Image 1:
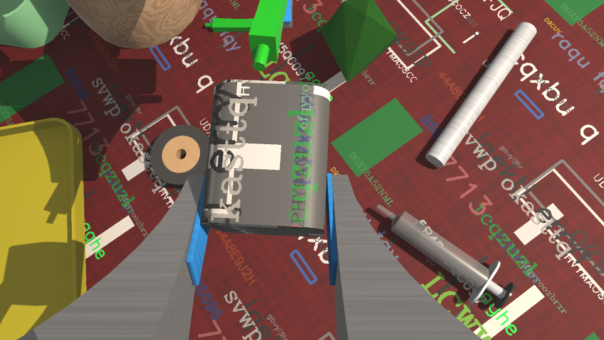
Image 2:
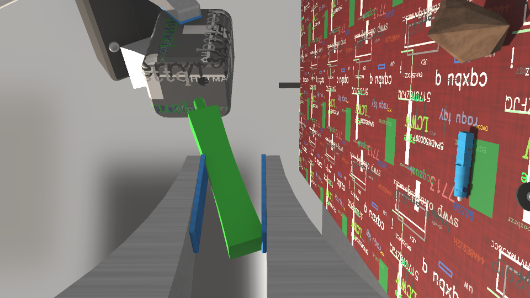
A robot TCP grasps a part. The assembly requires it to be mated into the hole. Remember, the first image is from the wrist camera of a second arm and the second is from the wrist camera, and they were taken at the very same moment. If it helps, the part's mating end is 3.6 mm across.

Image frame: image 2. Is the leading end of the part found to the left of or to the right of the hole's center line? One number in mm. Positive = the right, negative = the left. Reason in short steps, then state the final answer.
Leading end at (198, 101), hole at (203, 81)
Gap along the axis ≈ 12.2 mm
Pushed straight in, it lands at (202, 77)
Its miss has a component of 1.3 px to the left
Scale that way ≈ 2.98 px/mm
Offset = 1.3 / 2.98 = 0.4 mm
So: -0.4
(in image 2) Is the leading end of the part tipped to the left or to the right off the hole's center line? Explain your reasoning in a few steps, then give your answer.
Leading end at (198, 101)
50 mm back along its center line: (244, 238)
If it were straight, that would be at (176, 241)
The difference has a component of 67.1 px to the right
At about 4.16 px/mm, that's 67.1 / 4.16 = 16.1 mm
Its tail end leans asin(16.1 / 50) = 19° that way, so its leading end points to the left
So: Left
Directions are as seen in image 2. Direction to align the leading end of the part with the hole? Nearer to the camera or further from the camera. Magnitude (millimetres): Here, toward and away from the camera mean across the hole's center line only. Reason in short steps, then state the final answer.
Image 2: leading end at (198, 101), hole at (203, 81)
Image 1: leading end at (258, 66), hole at (261, 109)
Let g be the gap along the axis, d the offset away from image 2's camera, and s the offset to the right in image 2
s ≈ -0.4 mm
In image 2 it looks 6.4 mm out along the axis: 0.63 g + 0.78 d = 6.4
In image 1 it looks 11.4 mm out along the axis: 0.94 g + 0.12 d - 0.31 s = 11.4
Solving: g = 12.2 mm, d = -1.7 mm
So: Further, 1.7 mm
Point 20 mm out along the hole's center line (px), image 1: (266, 40)
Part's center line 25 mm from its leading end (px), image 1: (273, 4)
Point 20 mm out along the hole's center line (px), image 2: (197, 122)
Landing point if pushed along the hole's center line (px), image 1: (255, 109)
